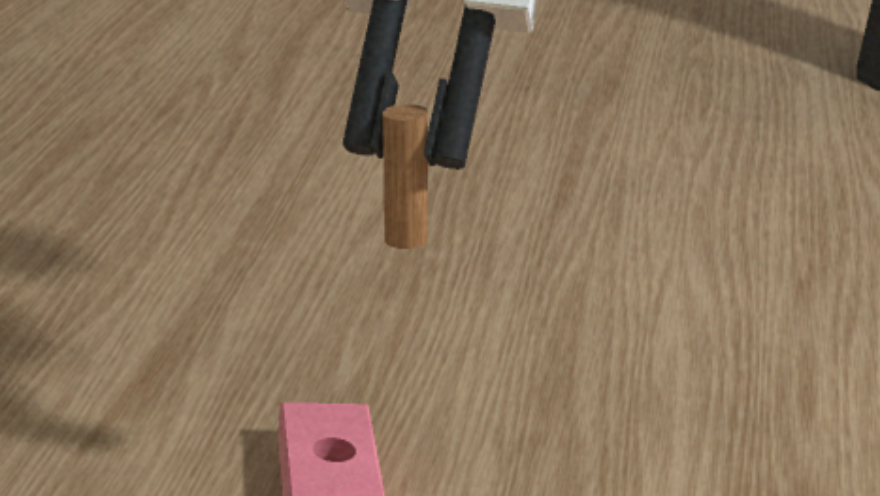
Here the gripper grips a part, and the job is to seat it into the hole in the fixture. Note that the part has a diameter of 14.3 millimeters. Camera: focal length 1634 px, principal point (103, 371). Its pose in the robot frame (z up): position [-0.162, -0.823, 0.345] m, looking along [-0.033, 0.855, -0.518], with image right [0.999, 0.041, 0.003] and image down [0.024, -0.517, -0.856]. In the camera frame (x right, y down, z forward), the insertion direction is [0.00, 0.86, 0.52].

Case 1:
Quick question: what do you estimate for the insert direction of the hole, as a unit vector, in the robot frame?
[0.00, 0.00, -1.00]
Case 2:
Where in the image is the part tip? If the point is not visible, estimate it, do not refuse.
(406, 239)
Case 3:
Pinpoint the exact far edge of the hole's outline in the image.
(335, 437)
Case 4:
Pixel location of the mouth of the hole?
(334, 449)
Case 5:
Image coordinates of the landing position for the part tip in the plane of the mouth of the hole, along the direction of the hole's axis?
(382, 449)
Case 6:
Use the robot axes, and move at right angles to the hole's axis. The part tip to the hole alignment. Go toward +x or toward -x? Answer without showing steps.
-x
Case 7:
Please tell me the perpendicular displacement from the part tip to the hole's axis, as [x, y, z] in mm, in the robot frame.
[-17.5, -0.7, 0.0]
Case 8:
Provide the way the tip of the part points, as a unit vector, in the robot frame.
[0.10, -0.03, -0.99]
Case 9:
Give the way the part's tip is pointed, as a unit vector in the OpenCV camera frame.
[0.09, 0.87, 0.48]
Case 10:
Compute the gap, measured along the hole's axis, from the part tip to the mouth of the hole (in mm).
84.3
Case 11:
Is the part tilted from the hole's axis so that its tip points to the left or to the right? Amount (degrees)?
5.9° right
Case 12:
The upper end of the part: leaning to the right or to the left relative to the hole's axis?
left
